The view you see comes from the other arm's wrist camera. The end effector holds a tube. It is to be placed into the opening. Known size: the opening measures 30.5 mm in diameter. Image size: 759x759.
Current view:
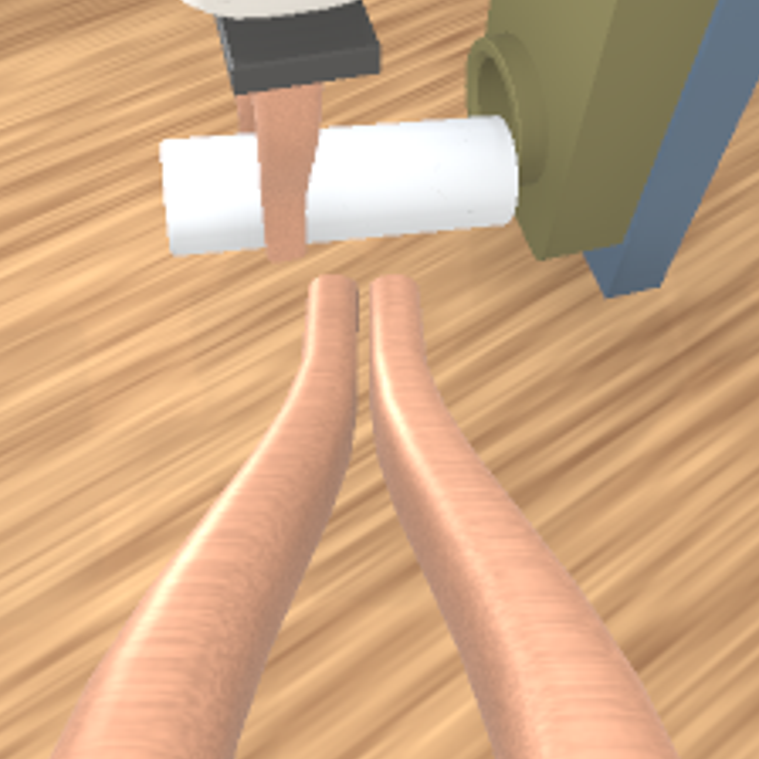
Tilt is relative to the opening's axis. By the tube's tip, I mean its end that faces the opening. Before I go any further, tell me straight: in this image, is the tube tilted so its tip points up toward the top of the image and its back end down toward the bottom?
No
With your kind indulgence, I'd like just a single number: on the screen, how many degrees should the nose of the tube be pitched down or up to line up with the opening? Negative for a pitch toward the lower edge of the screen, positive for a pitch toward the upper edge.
+6°
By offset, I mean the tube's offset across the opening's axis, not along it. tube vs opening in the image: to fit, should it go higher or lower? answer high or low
high
